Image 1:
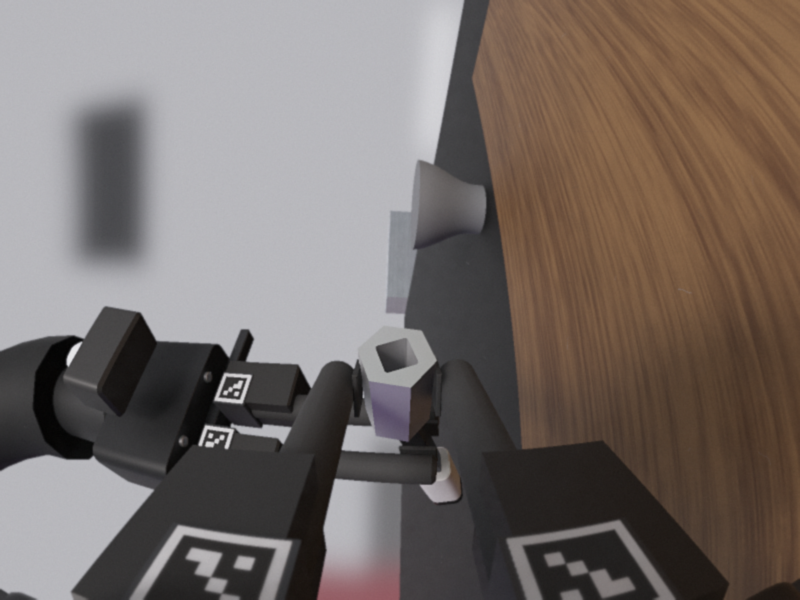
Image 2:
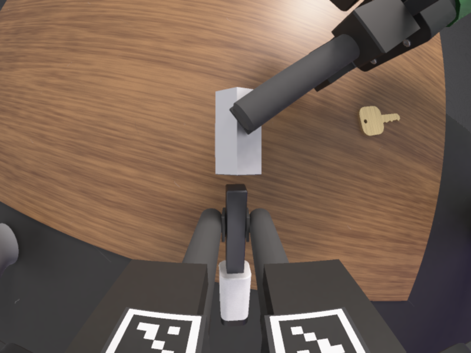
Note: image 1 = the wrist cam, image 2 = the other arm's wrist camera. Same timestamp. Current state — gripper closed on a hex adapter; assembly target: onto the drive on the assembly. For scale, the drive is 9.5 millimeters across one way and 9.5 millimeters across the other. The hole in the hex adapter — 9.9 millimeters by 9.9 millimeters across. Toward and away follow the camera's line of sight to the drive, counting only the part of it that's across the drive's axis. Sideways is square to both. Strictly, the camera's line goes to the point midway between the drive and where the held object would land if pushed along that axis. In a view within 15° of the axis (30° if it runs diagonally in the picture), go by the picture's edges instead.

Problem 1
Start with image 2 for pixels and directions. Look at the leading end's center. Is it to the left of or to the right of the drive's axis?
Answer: right
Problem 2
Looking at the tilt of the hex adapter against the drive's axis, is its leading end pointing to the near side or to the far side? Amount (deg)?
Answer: 15° to the near side
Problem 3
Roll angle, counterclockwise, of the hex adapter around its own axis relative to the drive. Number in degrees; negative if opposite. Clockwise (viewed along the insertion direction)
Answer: 19
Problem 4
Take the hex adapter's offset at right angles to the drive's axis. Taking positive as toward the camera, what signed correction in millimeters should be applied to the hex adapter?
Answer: -1.0 mm
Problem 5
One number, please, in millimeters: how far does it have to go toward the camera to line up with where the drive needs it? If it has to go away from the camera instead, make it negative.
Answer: -1.0 mm
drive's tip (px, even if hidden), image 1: [405, 419]
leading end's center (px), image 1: [397, 414]
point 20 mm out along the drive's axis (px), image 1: [390, 393]
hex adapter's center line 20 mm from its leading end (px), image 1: [396, 385]
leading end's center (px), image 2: [239, 173]
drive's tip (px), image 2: [236, 187]
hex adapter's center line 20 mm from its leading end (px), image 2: [239, 129]
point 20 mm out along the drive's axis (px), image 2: [236, 144]
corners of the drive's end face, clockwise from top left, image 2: [226, 184], [243, 183], [246, 190], [227, 190]
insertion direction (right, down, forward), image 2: [-0.02, 0.94, 0.33]
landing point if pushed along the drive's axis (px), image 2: [238, 188]
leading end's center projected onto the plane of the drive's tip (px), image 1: [402, 422]
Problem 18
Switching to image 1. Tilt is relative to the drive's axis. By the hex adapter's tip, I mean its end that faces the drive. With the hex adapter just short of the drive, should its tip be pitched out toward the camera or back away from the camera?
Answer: Out toward the camera
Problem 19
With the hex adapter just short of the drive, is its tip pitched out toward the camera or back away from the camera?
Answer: Back away from the camera
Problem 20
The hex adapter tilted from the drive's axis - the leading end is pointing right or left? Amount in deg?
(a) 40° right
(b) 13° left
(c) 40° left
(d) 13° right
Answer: b
